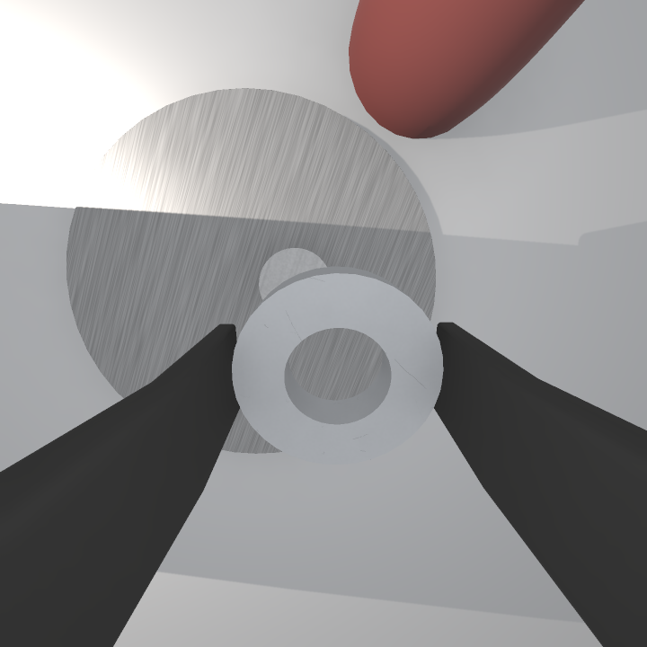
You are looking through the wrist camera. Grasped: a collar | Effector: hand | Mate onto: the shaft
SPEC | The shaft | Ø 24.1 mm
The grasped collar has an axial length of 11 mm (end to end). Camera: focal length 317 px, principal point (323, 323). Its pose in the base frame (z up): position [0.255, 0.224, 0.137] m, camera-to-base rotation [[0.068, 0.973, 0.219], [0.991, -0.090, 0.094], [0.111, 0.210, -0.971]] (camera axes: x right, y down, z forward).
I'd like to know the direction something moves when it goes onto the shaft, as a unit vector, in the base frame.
[0.00, 0.00, -1.00]
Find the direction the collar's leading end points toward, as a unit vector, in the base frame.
[-0.09, 0.11, -0.99]
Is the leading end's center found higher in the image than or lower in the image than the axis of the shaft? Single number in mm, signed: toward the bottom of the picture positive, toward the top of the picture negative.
17.9
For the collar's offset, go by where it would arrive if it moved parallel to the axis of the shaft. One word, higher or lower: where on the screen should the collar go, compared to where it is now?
higher
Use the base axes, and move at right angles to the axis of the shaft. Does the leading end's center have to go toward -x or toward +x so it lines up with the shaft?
-x
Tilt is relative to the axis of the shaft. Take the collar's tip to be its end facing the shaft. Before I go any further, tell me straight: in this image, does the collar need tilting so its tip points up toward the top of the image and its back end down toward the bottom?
No
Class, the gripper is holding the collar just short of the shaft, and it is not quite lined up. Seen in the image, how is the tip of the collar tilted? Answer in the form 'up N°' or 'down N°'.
up 6°
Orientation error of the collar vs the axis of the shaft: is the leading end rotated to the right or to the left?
right
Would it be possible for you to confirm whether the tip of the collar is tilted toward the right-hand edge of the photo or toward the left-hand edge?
It is tilted toward the right-hand edge.
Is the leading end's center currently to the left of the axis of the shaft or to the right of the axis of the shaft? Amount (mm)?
right, 9.9 mm
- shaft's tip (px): (295, 284)
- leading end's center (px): (335, 359)
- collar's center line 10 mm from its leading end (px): (337, 376)
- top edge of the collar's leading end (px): (336, 266)
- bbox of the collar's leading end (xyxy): [243, 266, 427, 436]
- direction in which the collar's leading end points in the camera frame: [-0.01, -0.30, 0.95]
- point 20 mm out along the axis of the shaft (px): (297, 291)
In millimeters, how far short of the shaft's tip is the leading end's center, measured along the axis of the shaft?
Unclear from nearly end-on: roughly 22 to 34 mm. A look from the side would settle it.
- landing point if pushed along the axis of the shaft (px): (325, 336)
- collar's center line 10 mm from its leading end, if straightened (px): (341, 372)
